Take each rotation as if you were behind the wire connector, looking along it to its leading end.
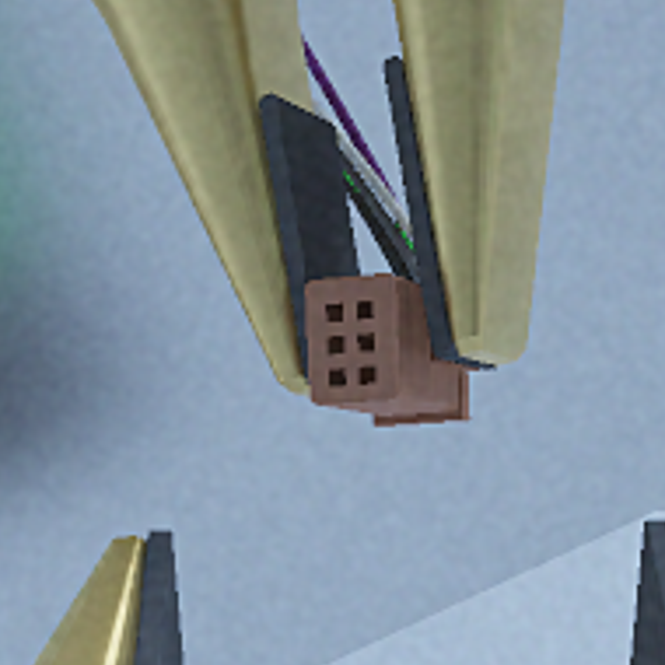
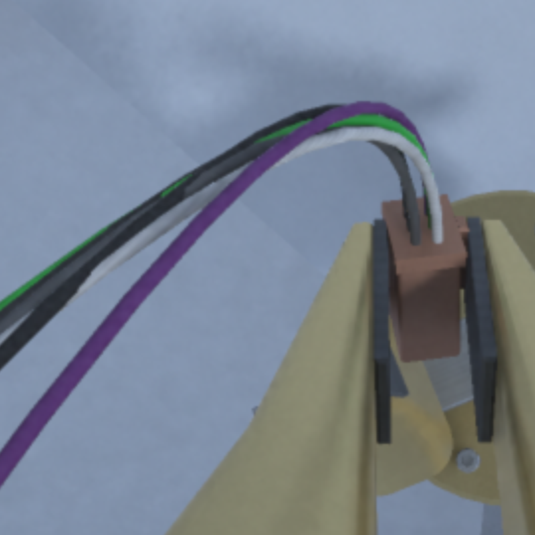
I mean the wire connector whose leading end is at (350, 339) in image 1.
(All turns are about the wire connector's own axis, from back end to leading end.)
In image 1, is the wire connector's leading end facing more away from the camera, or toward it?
Toward
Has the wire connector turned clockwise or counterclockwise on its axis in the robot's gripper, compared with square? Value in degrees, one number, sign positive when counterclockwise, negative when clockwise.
7.8
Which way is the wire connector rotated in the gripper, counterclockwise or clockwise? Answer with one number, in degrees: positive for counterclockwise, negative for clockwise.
7.8
